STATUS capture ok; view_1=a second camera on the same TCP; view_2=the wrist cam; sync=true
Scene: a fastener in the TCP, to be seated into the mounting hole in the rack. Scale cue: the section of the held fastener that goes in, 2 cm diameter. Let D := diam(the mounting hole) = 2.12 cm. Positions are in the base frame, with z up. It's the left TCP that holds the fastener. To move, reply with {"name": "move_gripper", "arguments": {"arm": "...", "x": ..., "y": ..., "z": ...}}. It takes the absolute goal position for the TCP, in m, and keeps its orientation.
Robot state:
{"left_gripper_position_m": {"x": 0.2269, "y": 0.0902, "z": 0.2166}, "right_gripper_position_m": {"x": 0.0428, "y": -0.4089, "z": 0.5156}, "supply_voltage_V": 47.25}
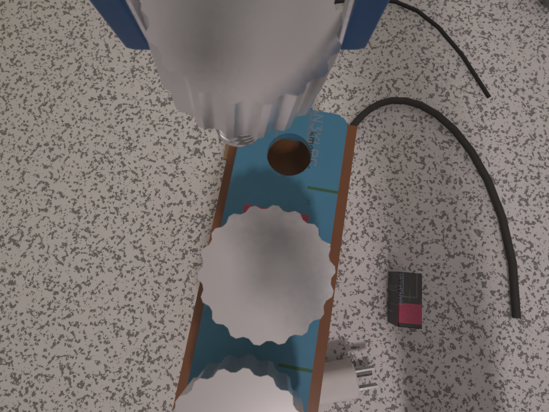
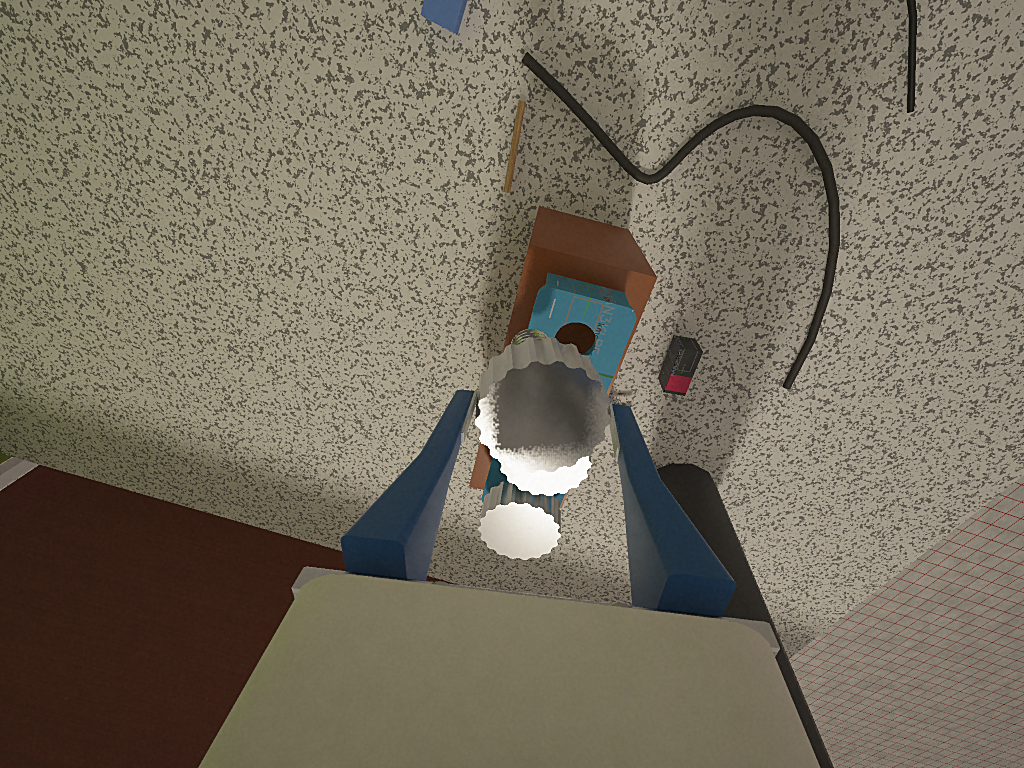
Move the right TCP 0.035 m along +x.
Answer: {"name": "move_gripper", "arguments": {"arm": "right", "x": 0.0778, "y": -0.4089, "z": 0.5156}}

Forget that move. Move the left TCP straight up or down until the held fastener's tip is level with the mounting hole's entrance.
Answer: {"name": "move_gripper", "arguments": {"arm": "left", "x": 0.2269, "y": 0.0902, "z": 0.1959}}

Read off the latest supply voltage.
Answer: 47.25 V
